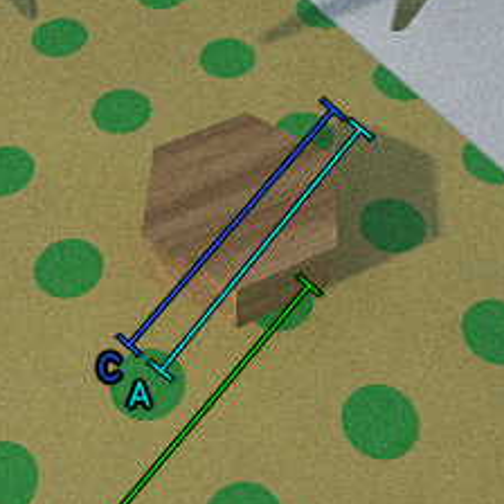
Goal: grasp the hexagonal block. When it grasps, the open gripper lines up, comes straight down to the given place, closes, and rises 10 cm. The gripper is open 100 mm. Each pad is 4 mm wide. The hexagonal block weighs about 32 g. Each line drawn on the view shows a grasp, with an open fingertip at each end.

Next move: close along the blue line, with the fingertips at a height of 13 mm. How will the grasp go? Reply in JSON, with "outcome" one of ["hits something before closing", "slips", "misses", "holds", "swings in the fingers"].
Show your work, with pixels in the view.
Open fingertips: [129, 345] and [333, 109]
Way in: clear.
The fingers overlap it by 10 mm from their tips.
Width at the pads: 51 mm
Once gripped, the pads press on it head-on.
Weight: about 32 g
Center of mass: [241, 217], 0 mm horizontally from the middle of where it's gripped
The pads can hold that.
Answer: {"outcome": "holds"}
